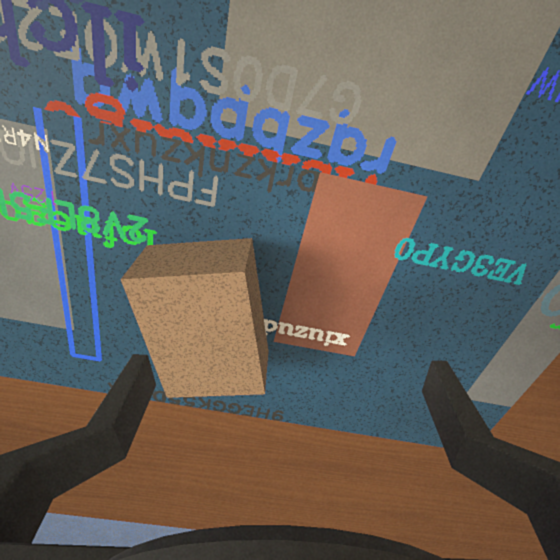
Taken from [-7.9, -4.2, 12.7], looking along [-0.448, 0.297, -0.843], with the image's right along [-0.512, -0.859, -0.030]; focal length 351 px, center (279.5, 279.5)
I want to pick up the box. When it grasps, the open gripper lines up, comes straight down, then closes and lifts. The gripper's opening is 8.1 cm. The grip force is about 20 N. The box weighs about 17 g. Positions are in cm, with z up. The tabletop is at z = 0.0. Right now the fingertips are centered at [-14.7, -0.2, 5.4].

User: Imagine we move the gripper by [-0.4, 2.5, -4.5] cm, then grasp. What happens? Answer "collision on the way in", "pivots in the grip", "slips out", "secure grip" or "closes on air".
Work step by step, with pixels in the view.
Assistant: Open fingertips: [149, 317] and [337, 321]
Their height above the table: 1.0 cm
Way in: clear.
The fingers overlap it by 1.6 cm from their tips.
Width at the pads: 4.3 cm
Once gripped, the pads press on it head-on.
Weight: about 17 g
Center of mass: [207, 321], 0.1 cm horizontally from the middle of where it's gripped
The pads can hold that.
Answer: secure grip

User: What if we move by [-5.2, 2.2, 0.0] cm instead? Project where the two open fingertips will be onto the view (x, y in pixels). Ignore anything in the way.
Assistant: [200, 473] and [413, 480]

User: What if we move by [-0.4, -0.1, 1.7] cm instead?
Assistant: [144, 428] and [458, 436]

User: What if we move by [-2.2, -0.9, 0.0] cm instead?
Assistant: [220, 402] and [478, 408]

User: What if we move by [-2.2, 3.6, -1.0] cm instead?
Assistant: [128, 419] and [341, 425]

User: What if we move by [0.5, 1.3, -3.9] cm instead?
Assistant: [152, 300] and [357, 303]

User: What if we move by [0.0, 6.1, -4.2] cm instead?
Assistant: [82, 346] and [261, 349]
